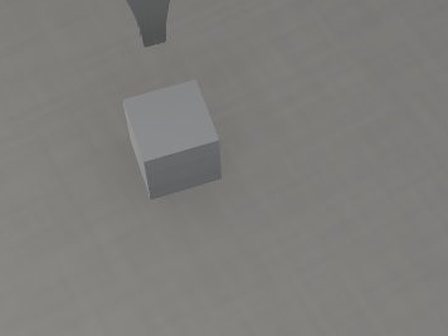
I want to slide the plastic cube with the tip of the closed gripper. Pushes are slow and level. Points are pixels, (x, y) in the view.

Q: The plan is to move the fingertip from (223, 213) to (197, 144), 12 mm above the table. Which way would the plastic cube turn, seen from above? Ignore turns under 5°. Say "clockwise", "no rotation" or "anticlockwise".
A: anticlockwise

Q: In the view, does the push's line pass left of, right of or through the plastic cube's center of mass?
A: Right of it

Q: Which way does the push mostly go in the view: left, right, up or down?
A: up
